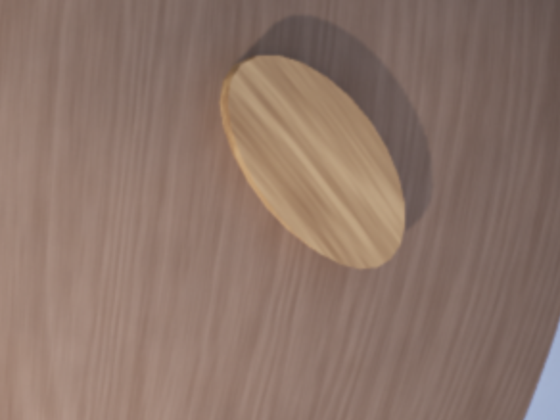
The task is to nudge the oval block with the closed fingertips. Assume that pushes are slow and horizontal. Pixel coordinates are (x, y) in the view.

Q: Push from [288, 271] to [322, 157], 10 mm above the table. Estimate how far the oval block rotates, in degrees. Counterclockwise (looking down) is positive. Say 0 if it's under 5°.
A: 0
